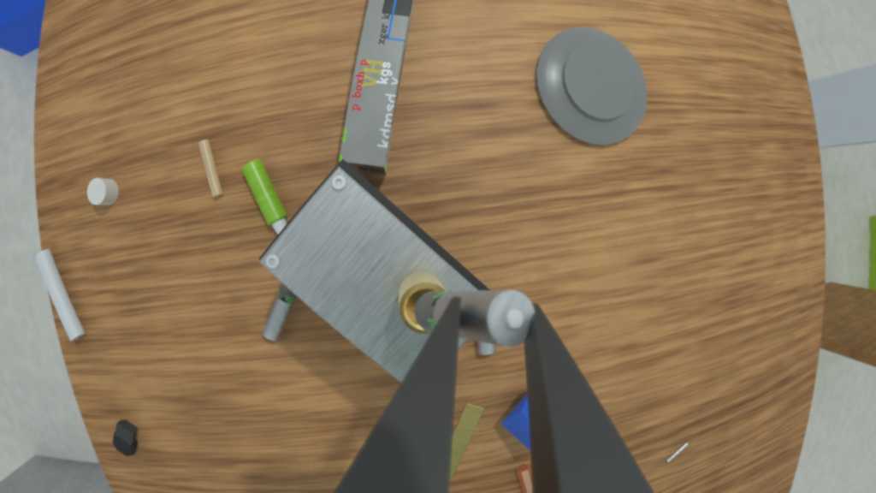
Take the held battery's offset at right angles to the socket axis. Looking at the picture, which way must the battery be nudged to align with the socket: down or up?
Down
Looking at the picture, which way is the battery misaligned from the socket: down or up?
Up
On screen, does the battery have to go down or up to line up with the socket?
Down
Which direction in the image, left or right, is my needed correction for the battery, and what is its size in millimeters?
Left, 1 mm
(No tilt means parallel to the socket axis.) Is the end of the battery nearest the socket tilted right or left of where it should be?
left
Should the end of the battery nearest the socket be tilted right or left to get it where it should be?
right
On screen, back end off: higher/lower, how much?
Higher, 10°
